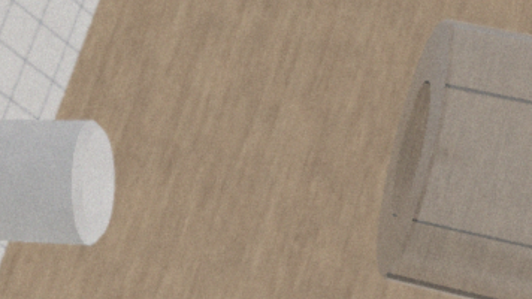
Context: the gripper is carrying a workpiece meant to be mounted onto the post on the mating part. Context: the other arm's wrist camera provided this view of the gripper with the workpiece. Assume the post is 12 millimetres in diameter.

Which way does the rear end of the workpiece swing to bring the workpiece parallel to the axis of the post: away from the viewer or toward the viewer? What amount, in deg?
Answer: toward, 12°
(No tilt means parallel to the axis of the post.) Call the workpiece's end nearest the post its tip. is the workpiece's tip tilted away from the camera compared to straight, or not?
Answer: no
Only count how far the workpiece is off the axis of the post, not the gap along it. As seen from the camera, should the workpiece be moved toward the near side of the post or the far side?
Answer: near
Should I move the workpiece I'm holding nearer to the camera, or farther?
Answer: I should move it nearer.
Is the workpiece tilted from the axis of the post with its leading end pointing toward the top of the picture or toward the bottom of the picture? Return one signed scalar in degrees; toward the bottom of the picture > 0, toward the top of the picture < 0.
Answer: -12
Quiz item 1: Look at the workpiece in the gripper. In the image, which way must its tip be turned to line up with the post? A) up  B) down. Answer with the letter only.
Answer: B
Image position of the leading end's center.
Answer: [410, 148]
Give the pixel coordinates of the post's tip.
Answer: [99, 182]
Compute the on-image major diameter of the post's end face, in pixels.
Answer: 108 px
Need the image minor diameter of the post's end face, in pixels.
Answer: 32 px
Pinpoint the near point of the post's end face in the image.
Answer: [82, 183]
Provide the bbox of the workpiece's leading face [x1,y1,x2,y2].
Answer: [375, 19, 449, 277]
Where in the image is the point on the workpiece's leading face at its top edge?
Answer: [441, 19]
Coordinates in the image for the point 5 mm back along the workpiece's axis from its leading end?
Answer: [470, 161]
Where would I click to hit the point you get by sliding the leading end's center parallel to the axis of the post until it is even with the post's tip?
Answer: [110, 145]
